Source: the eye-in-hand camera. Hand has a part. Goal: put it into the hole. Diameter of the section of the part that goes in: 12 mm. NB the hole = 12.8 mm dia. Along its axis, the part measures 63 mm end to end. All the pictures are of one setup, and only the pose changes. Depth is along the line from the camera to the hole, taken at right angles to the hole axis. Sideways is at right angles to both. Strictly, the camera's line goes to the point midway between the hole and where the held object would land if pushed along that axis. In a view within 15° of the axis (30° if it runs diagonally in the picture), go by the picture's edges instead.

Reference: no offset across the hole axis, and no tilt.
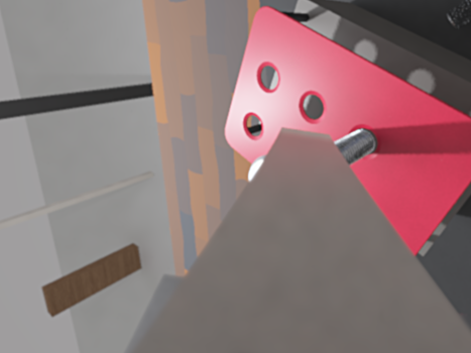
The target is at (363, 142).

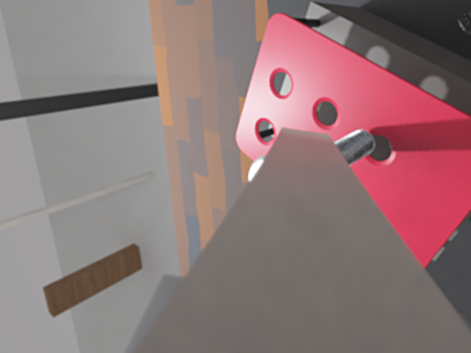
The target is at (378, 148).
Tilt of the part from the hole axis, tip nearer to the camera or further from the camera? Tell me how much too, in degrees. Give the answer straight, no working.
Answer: 0°

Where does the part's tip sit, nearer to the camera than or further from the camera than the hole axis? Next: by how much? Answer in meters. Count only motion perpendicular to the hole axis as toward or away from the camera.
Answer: Further, 0.0024 m

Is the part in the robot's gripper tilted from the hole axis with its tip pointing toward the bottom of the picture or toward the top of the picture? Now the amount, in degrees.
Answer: 0°
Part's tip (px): (363, 142)
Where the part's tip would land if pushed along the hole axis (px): (367, 140)
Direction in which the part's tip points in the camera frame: [0.60, -0.23, 0.77]

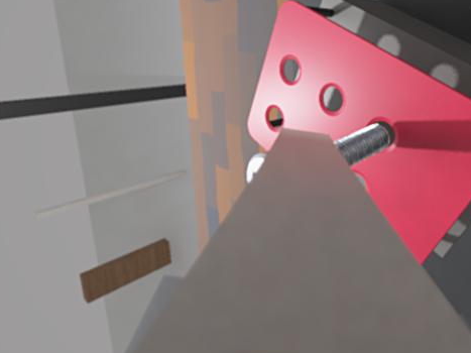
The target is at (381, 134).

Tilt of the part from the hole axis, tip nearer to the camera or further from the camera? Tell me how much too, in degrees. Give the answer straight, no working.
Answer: Nearer, 5°

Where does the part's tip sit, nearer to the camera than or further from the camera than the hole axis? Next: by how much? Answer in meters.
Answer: Nearer, 0.0018 m

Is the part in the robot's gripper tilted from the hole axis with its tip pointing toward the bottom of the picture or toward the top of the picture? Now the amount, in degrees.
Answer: Up, 2°
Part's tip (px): (378, 137)
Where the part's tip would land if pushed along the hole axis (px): (385, 135)
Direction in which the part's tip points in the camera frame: [0.72, -0.26, 0.65]

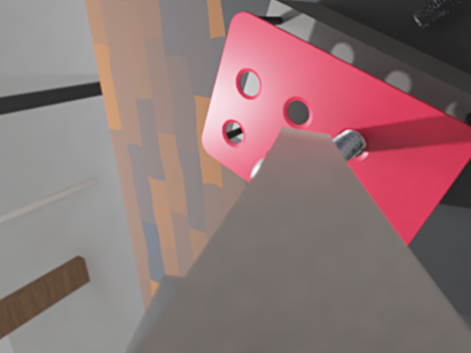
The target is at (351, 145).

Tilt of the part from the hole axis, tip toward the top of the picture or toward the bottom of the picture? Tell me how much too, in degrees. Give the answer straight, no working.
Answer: Down, 3°

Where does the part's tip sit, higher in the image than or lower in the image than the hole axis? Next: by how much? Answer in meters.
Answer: Higher, 0.0016 m

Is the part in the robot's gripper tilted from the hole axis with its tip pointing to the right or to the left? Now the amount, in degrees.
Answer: Right, 2°
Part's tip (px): (352, 142)
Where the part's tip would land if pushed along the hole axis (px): (352, 141)
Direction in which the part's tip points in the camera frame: [0.50, -0.23, 0.83]

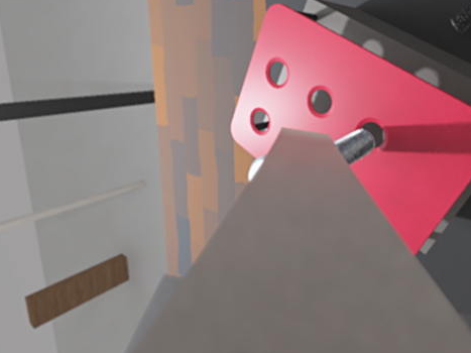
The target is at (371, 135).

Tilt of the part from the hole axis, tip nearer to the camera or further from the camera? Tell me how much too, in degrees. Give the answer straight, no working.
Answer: Nearer, 2°

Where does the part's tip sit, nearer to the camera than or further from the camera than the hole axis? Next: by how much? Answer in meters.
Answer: Further, 0.0017 m

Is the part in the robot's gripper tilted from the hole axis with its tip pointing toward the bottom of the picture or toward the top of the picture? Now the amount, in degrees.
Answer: Up, 2°
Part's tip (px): (363, 142)
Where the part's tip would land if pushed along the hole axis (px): (369, 139)
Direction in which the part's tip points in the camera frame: [0.60, -0.23, 0.77]

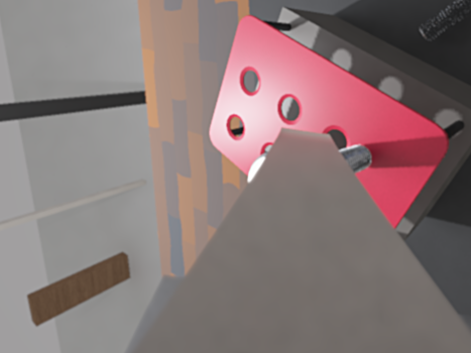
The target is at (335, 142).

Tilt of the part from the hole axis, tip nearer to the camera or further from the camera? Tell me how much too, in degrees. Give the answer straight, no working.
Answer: Further, 3°

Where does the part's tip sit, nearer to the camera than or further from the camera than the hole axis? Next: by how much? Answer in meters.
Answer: Nearer, 0.0108 m

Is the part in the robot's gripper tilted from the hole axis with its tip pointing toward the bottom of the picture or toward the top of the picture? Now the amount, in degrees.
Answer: Down, 4°
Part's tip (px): (360, 157)
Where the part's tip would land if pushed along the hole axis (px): (362, 156)
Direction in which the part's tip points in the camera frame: [0.58, -0.11, 0.81]

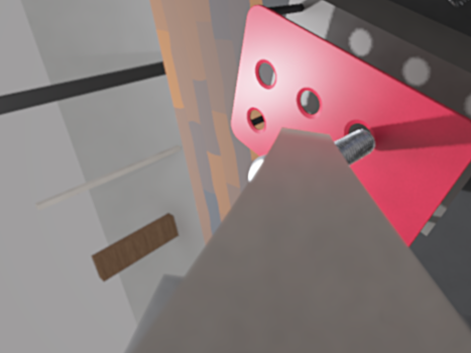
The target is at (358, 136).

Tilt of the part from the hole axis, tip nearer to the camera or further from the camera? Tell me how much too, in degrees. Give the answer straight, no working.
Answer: Further, 7°

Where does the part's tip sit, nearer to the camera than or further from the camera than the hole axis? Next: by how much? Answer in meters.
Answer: Nearer, 0.0029 m

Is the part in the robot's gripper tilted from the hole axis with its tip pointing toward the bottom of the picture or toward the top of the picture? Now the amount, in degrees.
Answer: Down, 4°
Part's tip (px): (363, 142)
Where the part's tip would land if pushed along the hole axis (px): (367, 139)
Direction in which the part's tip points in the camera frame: [0.60, -0.23, 0.77]

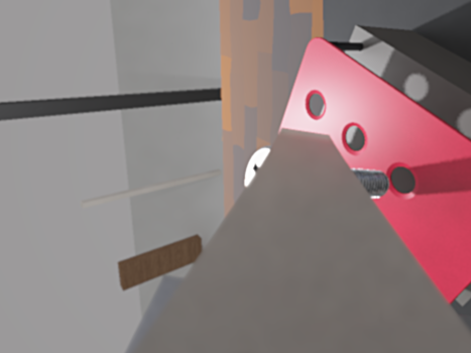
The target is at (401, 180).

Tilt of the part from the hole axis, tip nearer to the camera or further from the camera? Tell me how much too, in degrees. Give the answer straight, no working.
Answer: Further, 7°

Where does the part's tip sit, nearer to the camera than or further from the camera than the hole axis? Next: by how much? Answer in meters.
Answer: Further, 0.0056 m

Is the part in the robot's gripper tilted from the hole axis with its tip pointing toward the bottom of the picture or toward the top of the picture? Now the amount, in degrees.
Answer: Down, 13°
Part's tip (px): (378, 183)
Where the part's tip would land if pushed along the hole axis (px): (389, 179)
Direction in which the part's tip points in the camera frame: [0.74, 0.11, 0.66]
